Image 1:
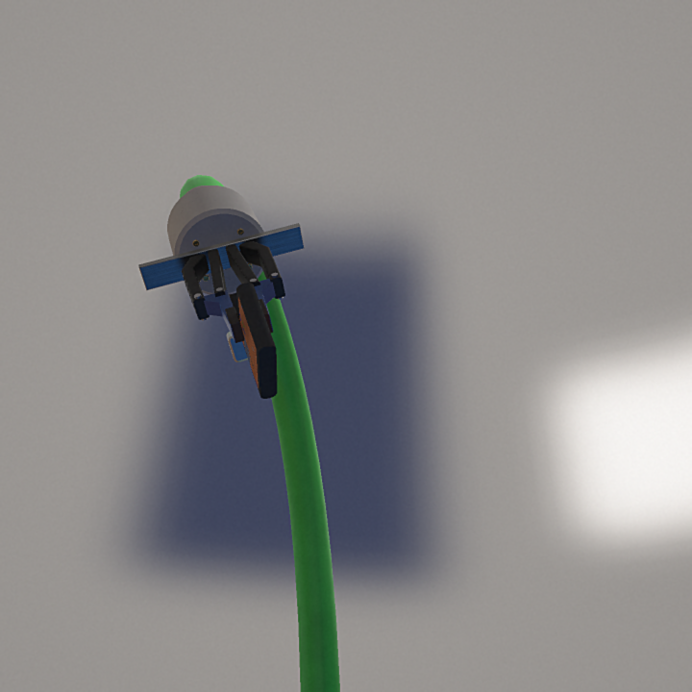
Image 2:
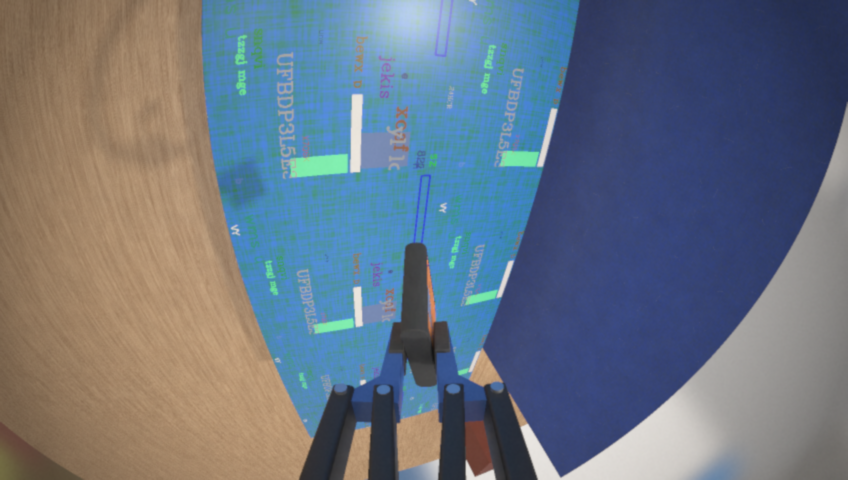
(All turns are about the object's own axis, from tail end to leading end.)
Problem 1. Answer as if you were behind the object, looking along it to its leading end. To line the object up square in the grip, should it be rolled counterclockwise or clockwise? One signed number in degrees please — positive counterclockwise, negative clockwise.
-6
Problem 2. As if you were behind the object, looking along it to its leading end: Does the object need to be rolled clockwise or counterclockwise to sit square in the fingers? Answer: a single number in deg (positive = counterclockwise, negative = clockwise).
-6
